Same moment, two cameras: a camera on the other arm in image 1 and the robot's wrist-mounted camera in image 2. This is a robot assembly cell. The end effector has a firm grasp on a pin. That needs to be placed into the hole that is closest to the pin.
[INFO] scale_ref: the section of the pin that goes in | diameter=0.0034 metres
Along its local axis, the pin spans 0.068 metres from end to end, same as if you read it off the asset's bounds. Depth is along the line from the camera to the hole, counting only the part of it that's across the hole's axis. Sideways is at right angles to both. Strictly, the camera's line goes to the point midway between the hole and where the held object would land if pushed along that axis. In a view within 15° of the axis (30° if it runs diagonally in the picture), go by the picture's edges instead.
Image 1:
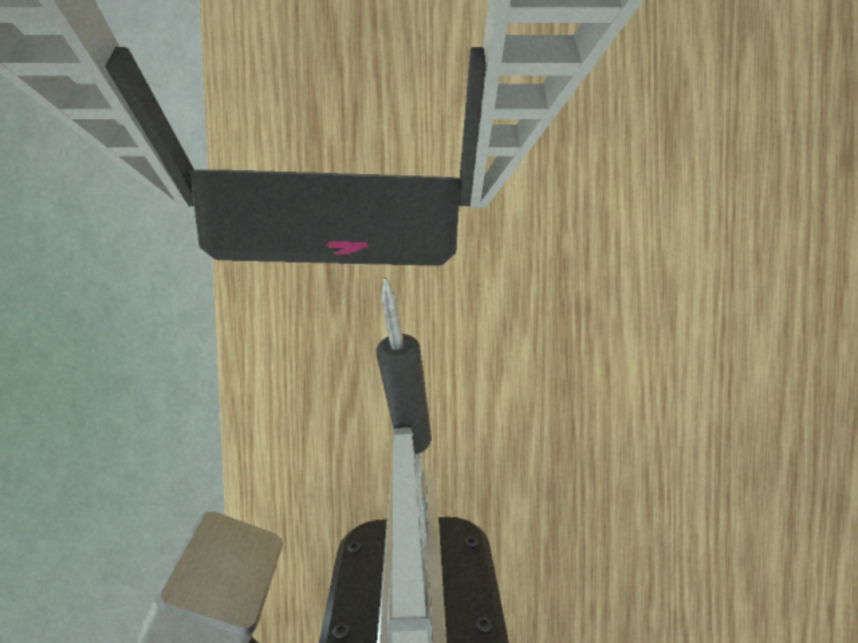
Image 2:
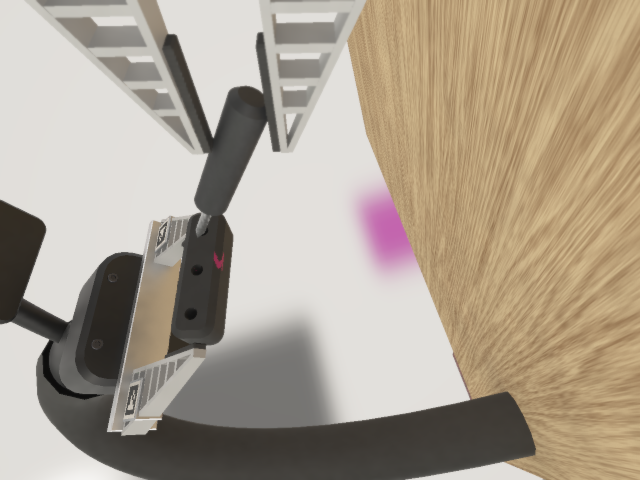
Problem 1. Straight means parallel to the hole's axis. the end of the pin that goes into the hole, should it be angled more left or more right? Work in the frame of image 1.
right
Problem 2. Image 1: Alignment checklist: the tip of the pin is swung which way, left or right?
left
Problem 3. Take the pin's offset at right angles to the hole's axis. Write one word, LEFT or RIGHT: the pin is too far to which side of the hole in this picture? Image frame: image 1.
LEFT
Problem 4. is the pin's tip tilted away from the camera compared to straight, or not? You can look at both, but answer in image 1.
no
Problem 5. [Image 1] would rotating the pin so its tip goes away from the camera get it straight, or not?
yes
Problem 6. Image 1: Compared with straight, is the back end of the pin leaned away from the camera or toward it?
Away from the camera
